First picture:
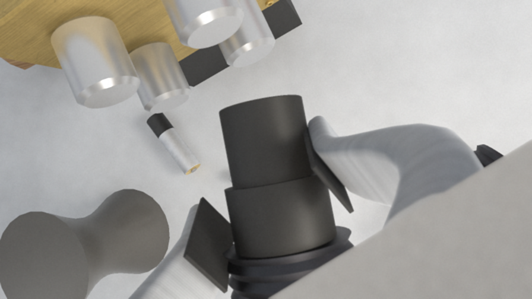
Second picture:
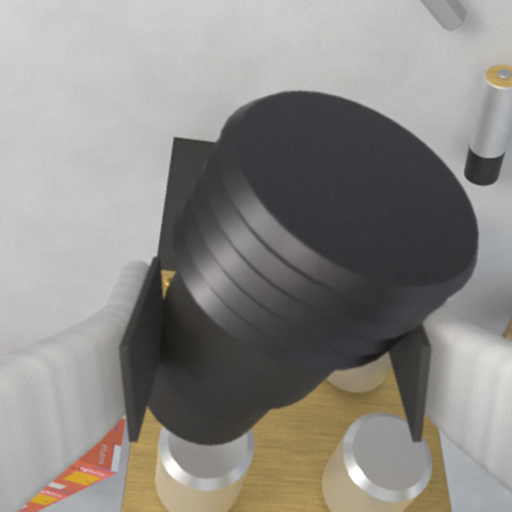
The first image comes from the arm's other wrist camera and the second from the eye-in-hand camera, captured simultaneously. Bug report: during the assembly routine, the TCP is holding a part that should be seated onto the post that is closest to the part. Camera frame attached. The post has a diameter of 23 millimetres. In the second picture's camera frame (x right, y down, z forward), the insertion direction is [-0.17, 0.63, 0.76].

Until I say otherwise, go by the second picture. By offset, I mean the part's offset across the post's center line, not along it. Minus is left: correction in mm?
4 mm

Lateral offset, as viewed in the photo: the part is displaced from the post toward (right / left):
Left

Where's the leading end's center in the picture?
(203, 382)

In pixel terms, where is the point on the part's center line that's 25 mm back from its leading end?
(250, 323)

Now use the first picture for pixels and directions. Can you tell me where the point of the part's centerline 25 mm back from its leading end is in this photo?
(274, 181)

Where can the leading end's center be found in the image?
(260, 104)

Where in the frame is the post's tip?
(214, 33)

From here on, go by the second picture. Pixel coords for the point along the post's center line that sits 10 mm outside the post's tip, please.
(212, 421)

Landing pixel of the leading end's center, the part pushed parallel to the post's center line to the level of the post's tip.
(192, 437)

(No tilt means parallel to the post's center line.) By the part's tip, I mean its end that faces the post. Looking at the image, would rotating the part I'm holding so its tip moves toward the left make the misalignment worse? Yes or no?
Yes

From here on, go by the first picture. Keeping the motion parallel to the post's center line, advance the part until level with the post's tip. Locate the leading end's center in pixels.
(223, 27)

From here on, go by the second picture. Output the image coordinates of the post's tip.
(208, 439)

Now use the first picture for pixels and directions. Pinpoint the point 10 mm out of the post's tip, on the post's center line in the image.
(227, 60)

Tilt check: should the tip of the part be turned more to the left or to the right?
left

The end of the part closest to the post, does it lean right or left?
It leans right.
